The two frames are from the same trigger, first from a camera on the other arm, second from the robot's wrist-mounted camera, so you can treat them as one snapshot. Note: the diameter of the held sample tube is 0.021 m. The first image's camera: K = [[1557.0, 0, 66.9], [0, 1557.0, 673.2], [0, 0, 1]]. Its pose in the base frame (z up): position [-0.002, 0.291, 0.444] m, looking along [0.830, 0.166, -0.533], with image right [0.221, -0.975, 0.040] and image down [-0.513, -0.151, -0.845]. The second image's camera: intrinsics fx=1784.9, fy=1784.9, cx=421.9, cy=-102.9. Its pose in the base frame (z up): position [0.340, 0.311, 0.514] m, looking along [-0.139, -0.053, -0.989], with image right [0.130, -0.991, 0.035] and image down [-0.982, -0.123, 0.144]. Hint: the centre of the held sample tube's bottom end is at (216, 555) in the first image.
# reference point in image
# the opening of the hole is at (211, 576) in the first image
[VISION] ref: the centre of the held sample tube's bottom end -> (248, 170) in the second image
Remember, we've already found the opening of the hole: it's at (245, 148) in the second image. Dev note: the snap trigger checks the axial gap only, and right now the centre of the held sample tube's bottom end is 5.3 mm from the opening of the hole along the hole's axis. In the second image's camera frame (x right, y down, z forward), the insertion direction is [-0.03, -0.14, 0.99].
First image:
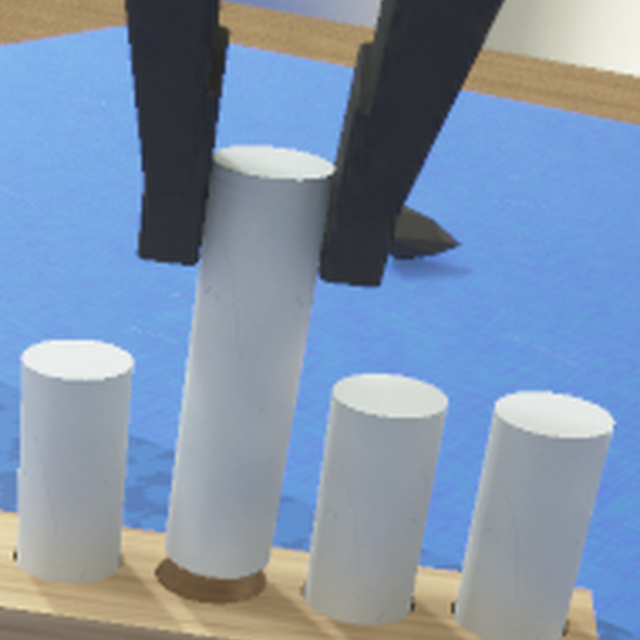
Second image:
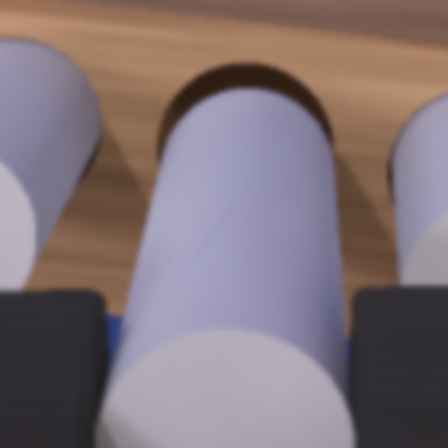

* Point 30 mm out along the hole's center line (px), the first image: (225, 438)
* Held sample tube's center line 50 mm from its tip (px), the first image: (251, 313)
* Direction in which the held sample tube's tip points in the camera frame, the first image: [-0.08, 0.84, 0.54]
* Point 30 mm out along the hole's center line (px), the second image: (228, 226)
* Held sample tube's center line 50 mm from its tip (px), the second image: (235, 325)
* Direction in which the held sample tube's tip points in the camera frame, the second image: [-0.07, -0.15, 0.99]
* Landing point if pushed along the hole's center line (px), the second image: (250, 157)
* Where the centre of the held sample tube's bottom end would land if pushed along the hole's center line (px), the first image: (214, 579)
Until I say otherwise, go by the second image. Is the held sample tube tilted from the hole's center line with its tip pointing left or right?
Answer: Left
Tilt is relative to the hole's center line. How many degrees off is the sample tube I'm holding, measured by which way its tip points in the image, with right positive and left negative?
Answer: -2°
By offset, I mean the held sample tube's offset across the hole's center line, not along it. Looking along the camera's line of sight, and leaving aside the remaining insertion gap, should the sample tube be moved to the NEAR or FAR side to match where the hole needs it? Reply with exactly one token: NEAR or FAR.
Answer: NEAR
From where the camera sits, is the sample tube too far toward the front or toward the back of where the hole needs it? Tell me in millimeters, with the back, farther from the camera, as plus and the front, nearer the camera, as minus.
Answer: +1.0 mm
